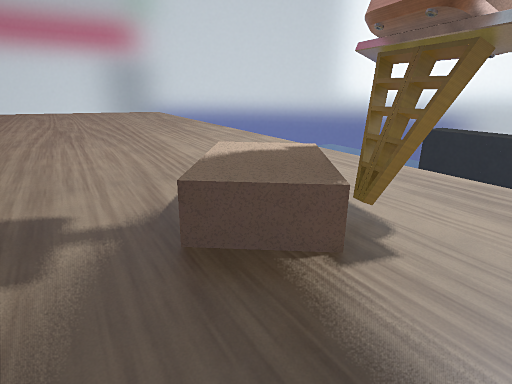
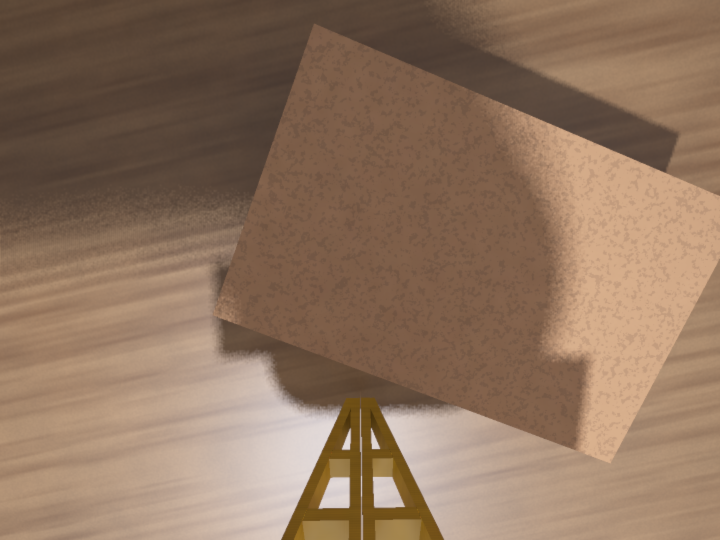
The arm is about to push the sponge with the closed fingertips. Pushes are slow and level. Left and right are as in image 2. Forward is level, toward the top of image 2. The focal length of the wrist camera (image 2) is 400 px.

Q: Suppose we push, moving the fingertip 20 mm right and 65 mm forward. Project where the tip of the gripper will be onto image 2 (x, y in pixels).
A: [430, 194]

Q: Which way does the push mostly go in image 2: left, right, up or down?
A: up

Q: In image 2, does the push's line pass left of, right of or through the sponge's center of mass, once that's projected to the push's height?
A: Left of it

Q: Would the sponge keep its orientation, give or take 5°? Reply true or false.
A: false
